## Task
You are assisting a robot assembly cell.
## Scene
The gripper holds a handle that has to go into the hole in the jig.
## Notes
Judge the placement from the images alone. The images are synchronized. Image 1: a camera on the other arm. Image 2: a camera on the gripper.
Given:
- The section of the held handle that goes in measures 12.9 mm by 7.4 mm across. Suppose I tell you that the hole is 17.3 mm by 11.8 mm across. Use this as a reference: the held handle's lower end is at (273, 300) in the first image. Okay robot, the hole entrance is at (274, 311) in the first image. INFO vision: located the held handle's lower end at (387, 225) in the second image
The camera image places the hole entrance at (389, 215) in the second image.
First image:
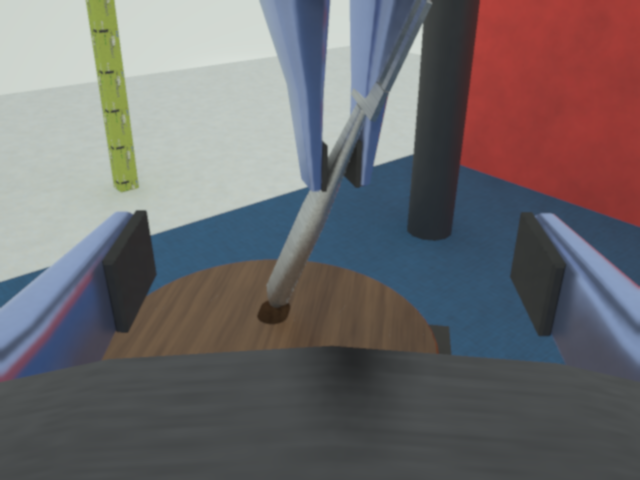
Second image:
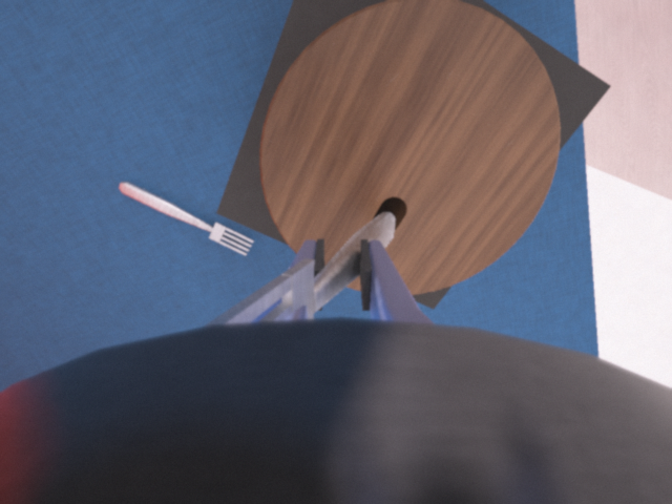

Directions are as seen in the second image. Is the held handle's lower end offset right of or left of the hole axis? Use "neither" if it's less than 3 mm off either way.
neither

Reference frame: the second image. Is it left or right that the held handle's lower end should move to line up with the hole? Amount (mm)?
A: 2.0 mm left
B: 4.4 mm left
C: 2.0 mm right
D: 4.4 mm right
C

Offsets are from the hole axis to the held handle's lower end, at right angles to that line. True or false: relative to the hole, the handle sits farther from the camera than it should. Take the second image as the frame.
True

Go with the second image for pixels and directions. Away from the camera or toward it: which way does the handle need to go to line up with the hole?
toward

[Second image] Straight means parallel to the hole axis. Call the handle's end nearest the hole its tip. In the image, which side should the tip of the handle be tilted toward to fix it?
Left

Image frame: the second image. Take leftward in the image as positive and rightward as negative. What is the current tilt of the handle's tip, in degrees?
-13°

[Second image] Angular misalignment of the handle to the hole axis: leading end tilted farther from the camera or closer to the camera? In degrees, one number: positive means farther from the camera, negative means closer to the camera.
18

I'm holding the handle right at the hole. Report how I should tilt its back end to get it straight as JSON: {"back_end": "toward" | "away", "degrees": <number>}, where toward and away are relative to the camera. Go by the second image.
{"back_end": "away", "degrees": 18}

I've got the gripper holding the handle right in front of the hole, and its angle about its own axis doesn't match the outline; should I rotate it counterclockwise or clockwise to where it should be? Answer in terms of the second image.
Rotate it 27° clockwise.

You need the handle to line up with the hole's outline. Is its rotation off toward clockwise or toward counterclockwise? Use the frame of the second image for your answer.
It's off toward counterclockwise.

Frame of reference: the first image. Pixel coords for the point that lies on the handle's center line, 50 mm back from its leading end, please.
(321, 197)

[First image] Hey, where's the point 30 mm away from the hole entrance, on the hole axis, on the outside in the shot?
(272, 242)

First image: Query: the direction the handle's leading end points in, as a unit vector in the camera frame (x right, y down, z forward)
[-0.37, 0.78, 0.51]

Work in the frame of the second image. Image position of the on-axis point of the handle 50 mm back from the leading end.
(355, 256)

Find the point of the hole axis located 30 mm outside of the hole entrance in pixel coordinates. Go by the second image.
(399, 247)

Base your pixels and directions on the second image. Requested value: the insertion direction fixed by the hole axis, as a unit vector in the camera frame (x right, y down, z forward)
[0.02, -0.47, 0.88]

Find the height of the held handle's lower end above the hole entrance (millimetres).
2.6 mm

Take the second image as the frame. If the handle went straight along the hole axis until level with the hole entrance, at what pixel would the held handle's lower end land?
(387, 223)

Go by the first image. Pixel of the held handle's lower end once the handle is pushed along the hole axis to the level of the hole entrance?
(274, 306)

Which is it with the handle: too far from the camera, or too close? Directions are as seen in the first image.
Too far from the camera, 3.6 mm.

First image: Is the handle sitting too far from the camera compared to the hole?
Yes
